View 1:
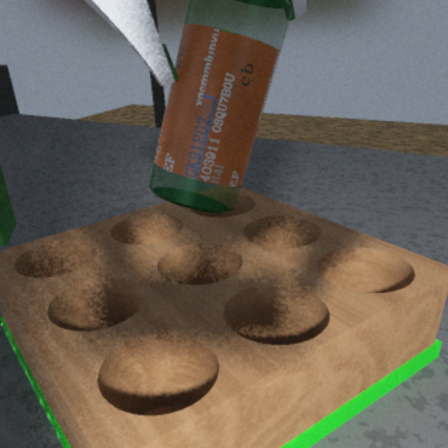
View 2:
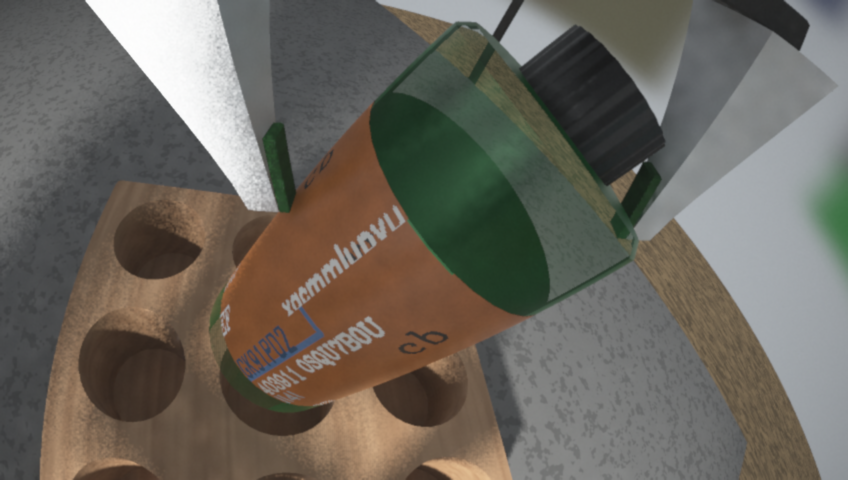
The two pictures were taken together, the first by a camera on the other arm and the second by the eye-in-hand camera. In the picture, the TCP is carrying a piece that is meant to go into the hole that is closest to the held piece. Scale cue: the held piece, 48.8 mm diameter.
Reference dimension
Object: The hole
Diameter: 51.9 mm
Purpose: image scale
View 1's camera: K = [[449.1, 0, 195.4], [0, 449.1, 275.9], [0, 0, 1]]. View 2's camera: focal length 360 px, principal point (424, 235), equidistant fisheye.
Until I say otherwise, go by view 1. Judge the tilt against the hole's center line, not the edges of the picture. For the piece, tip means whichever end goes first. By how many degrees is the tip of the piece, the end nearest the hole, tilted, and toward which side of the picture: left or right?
18.4° to the left
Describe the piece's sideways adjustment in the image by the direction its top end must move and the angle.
Left, 18.4°
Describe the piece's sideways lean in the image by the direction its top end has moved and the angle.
Right, 18.4°
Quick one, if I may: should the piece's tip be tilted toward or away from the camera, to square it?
Away
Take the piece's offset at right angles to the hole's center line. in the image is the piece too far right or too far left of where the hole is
too far left
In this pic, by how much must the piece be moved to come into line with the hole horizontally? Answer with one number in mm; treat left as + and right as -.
-2.1 mm
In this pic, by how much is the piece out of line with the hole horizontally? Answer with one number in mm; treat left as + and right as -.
+2.1 mm
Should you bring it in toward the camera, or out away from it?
Out away from it
